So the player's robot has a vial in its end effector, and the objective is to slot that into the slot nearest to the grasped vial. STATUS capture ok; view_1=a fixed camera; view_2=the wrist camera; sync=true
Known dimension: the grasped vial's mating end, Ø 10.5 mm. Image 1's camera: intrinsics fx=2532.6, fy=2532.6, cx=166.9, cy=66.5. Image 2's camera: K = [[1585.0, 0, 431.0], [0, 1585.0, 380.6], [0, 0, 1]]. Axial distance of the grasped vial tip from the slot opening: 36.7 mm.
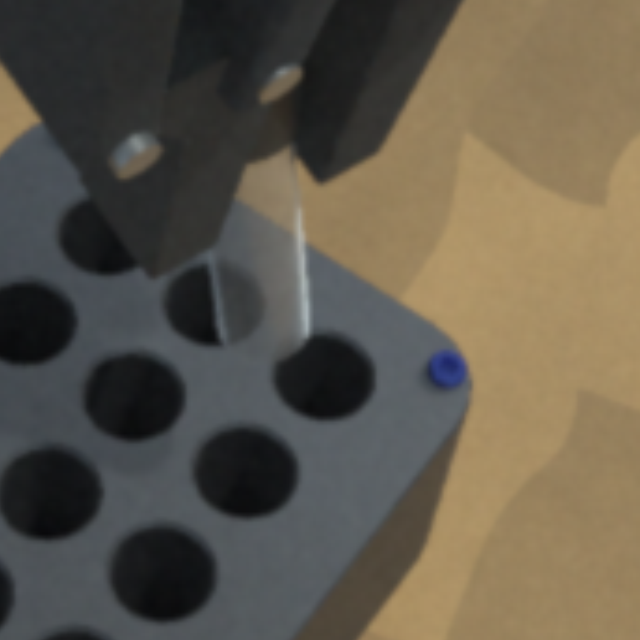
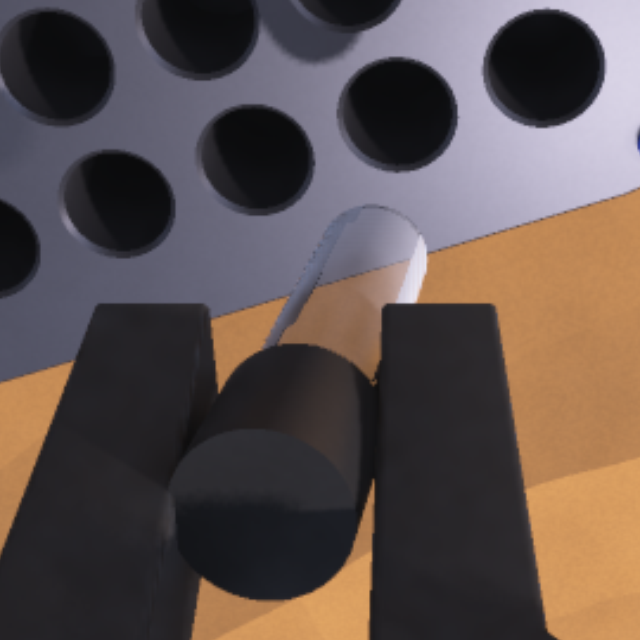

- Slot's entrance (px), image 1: (244,470)
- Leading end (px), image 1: (264,328)
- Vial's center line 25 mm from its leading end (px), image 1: (250,199)
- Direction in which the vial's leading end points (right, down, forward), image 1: [0.09, 0.63, 0.77]
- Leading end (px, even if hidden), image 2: (374,254)
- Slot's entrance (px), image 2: (397,115)
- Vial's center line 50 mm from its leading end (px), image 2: (274,486)
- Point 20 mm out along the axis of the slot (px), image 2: (393,181)
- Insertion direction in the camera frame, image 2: [0.00, -0.49, 0.87]
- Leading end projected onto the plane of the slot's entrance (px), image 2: (384,121)
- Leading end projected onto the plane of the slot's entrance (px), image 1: (238,480)

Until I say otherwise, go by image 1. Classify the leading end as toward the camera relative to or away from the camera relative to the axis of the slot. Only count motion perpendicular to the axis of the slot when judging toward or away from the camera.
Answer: Toward

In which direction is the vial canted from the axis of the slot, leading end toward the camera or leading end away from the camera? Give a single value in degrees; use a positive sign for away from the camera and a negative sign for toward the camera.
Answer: 0

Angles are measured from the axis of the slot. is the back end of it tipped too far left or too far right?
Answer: left

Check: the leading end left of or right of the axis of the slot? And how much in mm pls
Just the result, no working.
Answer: Left, 0.5 mm

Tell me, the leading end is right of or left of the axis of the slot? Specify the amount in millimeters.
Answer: Left, 0.5 mm
